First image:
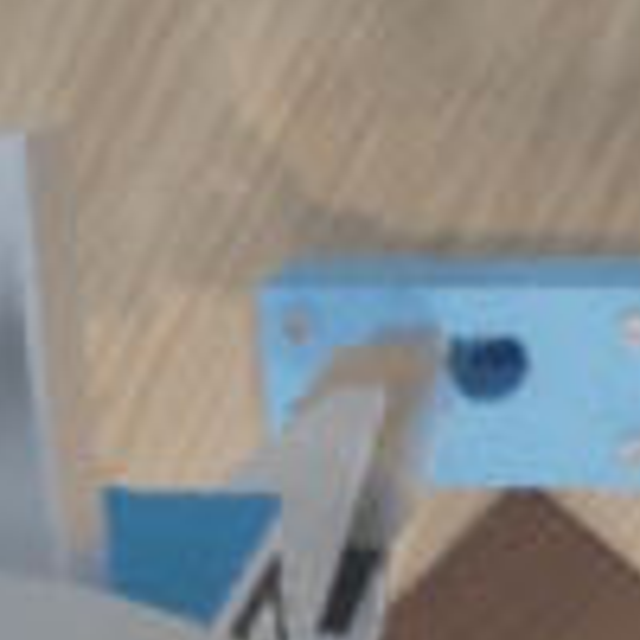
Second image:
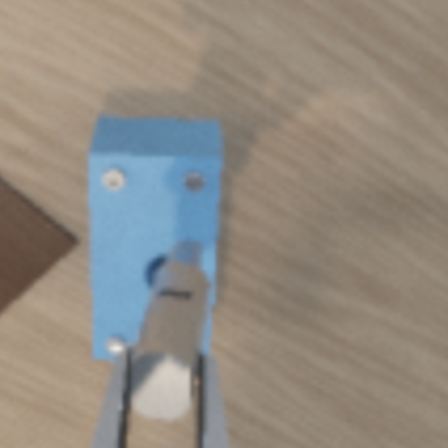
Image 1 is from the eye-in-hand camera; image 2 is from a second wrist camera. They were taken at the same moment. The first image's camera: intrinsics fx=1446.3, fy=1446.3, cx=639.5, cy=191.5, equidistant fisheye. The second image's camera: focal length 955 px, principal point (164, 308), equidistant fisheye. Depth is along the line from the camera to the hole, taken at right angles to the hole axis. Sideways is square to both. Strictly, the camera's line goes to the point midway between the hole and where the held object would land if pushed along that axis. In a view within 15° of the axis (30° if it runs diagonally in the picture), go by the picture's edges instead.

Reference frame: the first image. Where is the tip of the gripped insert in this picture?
(410, 341)

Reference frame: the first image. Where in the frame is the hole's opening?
(485, 362)

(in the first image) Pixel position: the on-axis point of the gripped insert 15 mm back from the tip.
(387, 387)

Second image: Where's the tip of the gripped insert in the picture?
(190, 258)

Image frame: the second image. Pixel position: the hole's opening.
(169, 275)

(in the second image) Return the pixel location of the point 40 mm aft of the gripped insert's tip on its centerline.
(164, 369)

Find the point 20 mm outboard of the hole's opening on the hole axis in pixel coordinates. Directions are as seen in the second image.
(166, 329)

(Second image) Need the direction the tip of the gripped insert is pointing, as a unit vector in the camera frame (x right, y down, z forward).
[0.14, -0.56, 0.82]

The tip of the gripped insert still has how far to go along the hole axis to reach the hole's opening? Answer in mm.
6.0 mm

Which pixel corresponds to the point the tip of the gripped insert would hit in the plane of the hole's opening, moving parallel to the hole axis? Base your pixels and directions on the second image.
(190, 243)

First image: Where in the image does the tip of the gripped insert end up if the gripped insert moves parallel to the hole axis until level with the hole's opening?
(417, 329)

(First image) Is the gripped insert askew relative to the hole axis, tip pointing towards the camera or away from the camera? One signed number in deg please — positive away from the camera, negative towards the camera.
-6

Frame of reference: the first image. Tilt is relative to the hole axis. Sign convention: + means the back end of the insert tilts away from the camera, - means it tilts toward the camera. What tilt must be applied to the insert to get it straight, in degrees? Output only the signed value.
-6

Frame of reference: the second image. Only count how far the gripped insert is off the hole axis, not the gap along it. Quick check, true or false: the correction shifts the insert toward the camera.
False

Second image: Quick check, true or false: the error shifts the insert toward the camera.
True
